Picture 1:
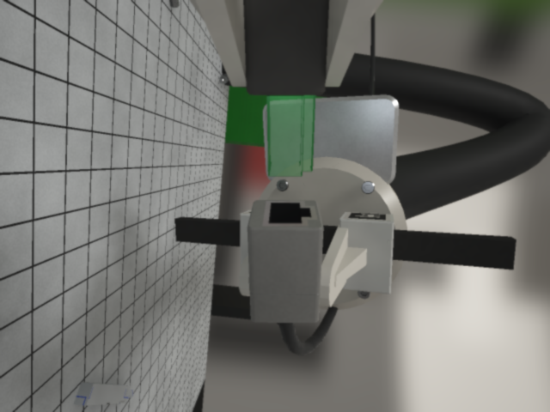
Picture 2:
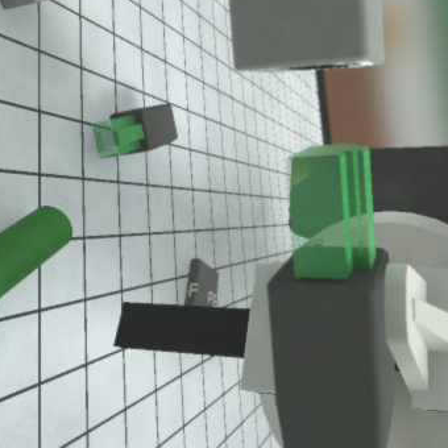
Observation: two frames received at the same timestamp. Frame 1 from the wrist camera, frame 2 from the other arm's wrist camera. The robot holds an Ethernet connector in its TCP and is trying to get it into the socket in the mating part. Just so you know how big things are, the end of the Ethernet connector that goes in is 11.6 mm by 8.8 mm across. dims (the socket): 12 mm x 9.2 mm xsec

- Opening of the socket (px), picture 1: [285, 212]
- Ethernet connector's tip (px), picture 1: [285, 168]
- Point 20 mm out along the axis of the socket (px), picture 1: [285, 121]
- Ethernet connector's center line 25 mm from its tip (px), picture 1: [286, 34]
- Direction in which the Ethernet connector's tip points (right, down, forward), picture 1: [0.00, 0.93, 0.37]
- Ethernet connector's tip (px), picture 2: [323, 150]
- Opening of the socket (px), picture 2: [315, 67]
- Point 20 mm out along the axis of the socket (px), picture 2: [325, 225]
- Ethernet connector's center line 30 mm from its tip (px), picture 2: [338, 373]
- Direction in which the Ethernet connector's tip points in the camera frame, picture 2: [-0.07, -0.99, -0.08]
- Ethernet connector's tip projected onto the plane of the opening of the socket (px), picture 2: [318, 67]
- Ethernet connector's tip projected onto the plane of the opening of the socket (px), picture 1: [285, 215]

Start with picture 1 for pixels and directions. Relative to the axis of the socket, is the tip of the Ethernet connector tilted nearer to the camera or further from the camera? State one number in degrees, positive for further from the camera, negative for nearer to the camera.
0

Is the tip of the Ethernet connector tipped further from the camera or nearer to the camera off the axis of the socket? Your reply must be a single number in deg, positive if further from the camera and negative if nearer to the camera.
0

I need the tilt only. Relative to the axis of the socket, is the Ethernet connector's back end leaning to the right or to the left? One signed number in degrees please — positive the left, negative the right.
0

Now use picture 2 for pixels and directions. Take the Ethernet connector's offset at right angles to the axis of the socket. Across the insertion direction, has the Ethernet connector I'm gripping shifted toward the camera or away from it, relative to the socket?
It has shifted away from the camera.

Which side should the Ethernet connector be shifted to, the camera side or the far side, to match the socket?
The camera side, 1.7 mm.
